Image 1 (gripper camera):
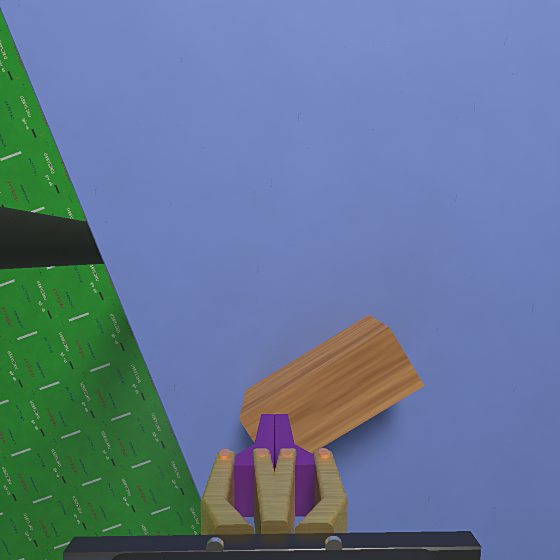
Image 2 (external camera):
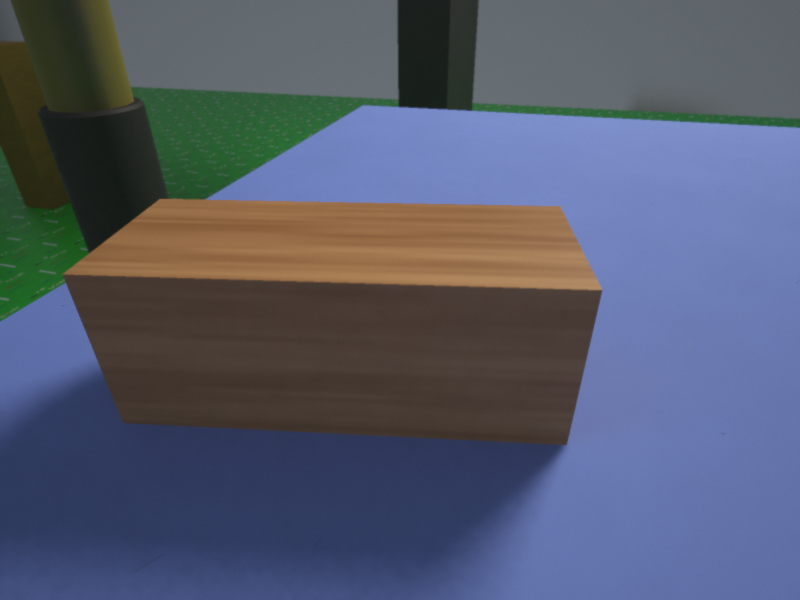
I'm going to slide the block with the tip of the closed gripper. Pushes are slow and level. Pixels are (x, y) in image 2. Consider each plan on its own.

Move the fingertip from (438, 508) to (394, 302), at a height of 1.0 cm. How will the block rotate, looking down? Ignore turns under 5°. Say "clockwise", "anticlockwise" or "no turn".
anticlockwise

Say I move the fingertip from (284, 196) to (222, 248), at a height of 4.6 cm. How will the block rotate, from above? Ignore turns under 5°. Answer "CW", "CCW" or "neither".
CCW

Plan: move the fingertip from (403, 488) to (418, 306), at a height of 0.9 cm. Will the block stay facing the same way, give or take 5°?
No.

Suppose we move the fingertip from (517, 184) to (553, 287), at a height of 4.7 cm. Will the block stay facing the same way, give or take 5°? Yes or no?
No

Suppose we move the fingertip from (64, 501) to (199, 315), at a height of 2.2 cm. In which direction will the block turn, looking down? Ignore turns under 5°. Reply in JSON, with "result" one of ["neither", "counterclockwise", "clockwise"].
{"result": "clockwise"}

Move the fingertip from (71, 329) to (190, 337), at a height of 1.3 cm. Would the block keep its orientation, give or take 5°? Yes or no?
Yes

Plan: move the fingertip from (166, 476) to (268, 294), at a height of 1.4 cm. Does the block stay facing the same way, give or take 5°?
No.
